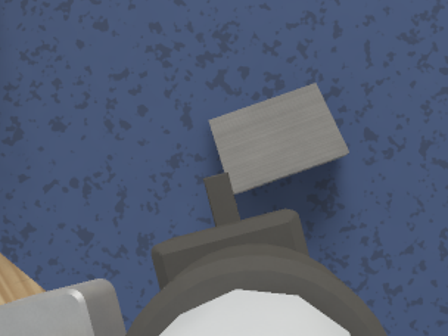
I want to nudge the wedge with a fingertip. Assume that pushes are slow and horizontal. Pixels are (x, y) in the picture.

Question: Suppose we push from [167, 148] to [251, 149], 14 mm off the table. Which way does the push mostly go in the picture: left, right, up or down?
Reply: right

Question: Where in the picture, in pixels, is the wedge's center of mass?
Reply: [279, 148]

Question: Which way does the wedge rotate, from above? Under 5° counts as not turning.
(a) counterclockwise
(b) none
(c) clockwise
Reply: b
